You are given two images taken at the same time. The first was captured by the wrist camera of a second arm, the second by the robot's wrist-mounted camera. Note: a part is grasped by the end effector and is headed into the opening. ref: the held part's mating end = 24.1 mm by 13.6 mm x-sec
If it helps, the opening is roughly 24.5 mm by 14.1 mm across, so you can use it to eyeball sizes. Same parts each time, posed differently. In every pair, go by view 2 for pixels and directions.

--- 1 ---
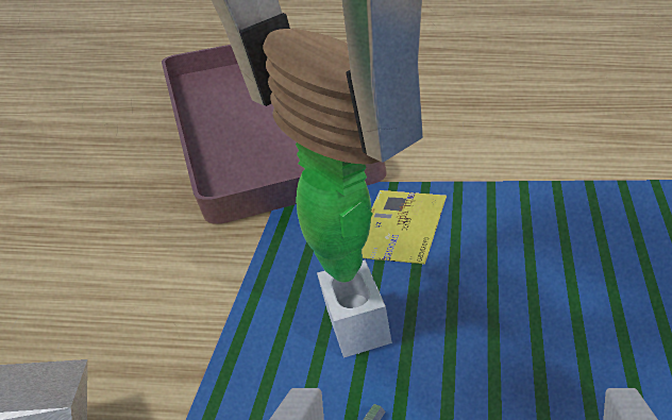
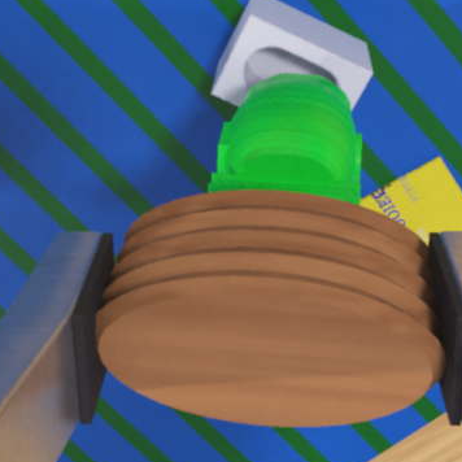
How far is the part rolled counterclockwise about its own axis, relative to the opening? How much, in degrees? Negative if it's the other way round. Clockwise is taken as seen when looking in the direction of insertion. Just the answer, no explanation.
24

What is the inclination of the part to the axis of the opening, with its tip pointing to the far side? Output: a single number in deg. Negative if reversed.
-6

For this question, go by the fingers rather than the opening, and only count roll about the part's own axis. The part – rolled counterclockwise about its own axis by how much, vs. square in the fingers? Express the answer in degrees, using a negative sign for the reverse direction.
-2

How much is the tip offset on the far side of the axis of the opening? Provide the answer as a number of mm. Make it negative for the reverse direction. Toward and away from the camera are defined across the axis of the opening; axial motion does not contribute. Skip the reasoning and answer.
-2.1

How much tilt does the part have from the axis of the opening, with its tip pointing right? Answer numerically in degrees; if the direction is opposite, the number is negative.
4
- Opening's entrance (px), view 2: (291, 84)
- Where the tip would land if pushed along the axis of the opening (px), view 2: (299, 75)

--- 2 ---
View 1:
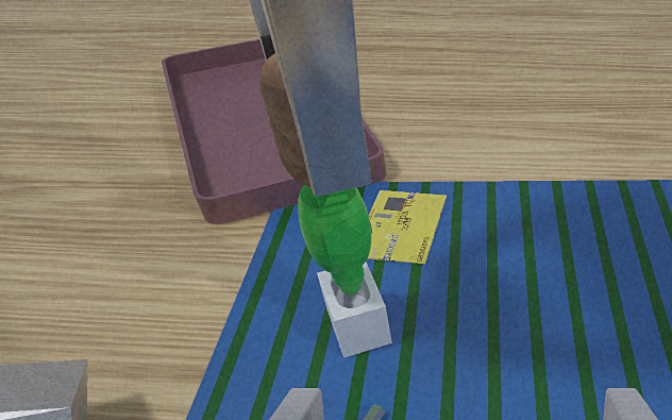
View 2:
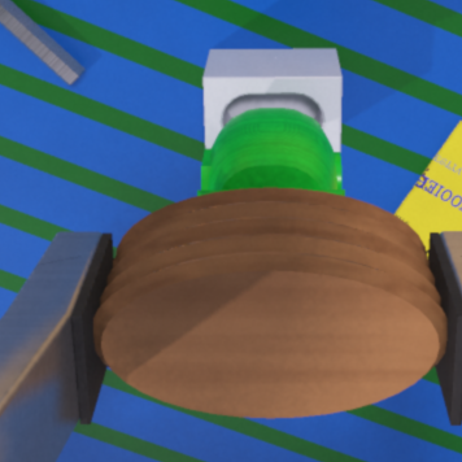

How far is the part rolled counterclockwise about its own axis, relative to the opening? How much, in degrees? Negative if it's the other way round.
0

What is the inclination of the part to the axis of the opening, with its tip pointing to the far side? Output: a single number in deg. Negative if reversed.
0

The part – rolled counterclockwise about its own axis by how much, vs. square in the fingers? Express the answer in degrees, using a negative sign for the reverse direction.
0

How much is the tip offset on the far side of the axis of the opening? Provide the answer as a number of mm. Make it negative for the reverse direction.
0.0

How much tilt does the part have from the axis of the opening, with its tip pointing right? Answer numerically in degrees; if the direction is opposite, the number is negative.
0
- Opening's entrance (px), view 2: (272, 122)
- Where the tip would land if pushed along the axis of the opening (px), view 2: (272, 122)

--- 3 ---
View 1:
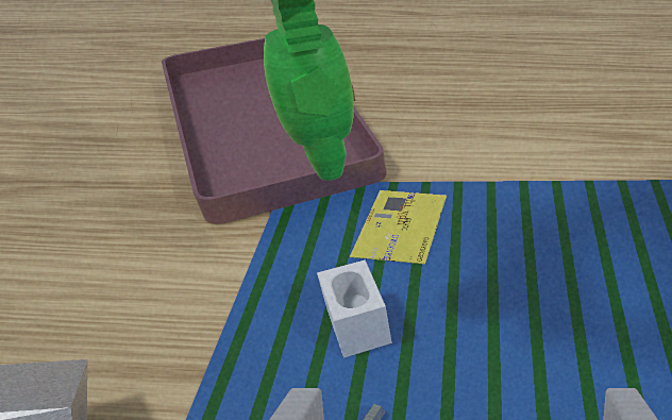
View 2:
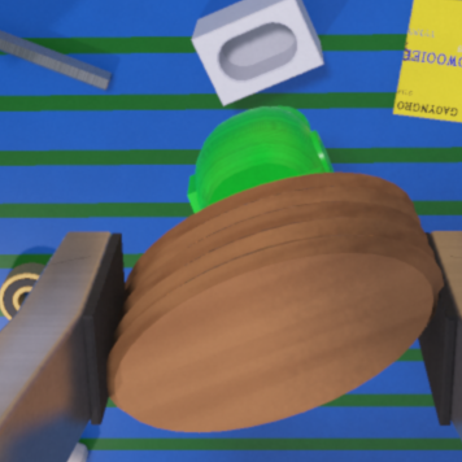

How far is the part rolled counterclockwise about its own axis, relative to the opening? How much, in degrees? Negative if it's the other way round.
-1

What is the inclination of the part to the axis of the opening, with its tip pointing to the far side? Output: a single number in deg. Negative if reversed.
1

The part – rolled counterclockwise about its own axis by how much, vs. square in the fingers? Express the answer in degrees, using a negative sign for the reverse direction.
22

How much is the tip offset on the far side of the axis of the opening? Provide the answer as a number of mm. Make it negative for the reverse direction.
1.6

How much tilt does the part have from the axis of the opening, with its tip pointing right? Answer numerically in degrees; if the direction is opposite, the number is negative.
-2
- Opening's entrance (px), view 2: (257, 52)
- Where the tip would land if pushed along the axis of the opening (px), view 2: (263, 57)

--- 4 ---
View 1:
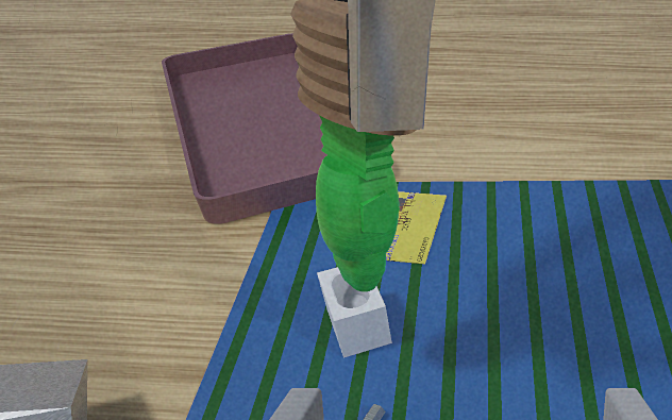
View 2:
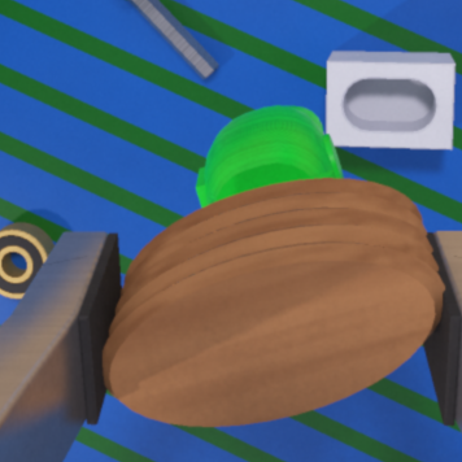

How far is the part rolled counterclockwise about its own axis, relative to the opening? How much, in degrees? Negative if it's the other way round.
18

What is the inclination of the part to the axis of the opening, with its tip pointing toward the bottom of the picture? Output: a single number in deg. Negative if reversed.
-10

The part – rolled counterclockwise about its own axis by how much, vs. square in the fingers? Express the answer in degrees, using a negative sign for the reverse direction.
18

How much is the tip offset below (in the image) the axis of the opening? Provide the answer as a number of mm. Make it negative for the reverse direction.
1.2

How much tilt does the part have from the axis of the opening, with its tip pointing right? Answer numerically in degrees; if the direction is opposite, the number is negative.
-7
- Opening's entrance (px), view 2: (389, 105)
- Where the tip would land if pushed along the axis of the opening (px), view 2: (285, 107)

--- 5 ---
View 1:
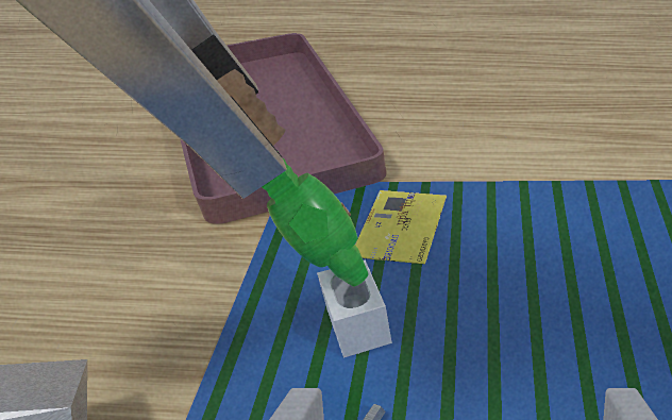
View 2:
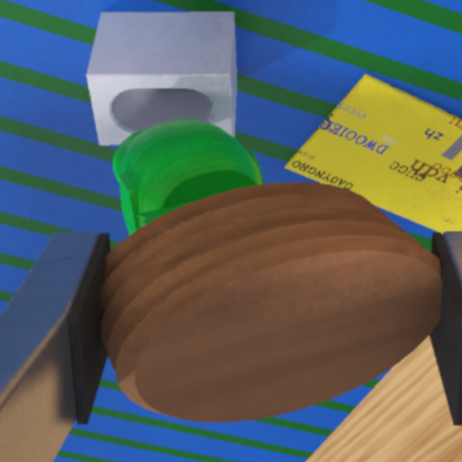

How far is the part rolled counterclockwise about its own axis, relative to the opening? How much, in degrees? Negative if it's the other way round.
0

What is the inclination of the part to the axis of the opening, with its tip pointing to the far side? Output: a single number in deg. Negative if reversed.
28

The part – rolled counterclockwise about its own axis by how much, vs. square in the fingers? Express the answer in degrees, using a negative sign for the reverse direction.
5

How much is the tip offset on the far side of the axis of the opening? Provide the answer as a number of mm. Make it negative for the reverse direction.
5.0

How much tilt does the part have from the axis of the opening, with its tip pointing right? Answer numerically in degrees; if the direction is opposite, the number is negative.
-16
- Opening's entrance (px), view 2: (162, 111)
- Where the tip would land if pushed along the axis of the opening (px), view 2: (158, 126)

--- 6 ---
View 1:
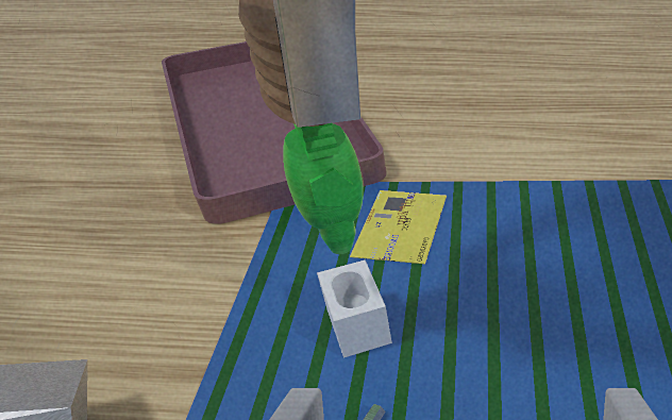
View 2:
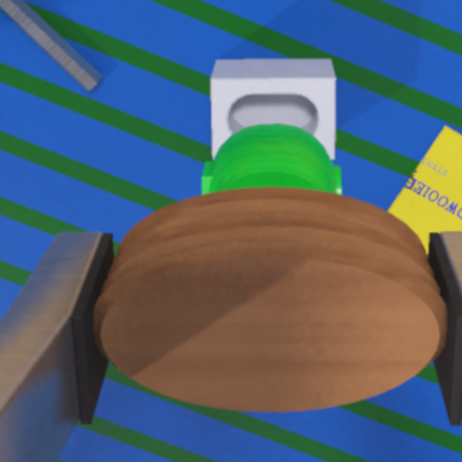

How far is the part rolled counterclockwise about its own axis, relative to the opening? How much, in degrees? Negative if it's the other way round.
0

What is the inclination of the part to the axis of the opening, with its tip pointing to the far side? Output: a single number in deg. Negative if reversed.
0

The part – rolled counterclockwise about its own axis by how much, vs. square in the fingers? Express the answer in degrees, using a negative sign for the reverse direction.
0

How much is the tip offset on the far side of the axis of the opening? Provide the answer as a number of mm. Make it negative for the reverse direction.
-0.1

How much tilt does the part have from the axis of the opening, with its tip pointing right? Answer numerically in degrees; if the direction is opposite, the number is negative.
0
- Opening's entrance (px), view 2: (273, 119)
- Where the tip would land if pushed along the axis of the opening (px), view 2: (273, 119)
